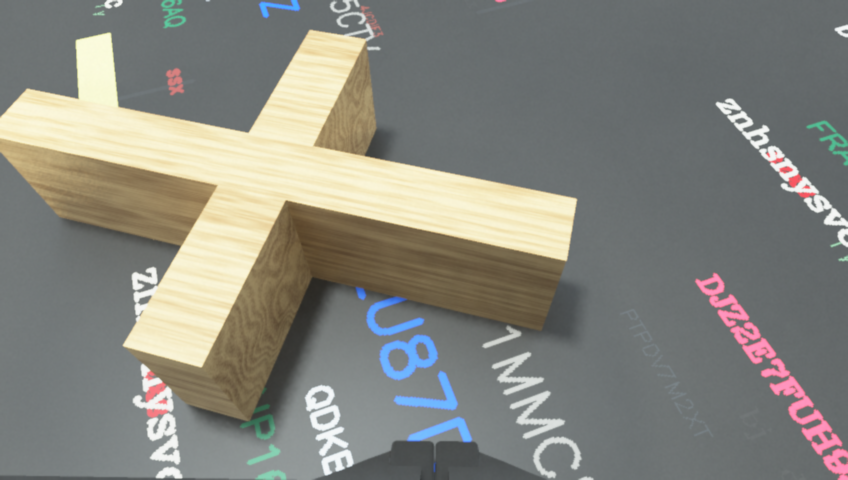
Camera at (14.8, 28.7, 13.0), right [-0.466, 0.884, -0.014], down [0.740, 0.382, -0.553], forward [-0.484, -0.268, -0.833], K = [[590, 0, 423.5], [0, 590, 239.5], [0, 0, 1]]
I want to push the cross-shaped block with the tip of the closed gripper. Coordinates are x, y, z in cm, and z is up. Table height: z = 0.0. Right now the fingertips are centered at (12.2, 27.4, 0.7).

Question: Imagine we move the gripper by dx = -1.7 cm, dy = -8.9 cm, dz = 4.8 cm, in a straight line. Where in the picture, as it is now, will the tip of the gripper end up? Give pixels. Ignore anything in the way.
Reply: (59, 84)

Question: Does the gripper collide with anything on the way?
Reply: Yes

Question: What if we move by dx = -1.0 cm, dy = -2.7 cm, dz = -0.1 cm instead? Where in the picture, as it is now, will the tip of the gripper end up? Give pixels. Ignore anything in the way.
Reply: (349, 361)
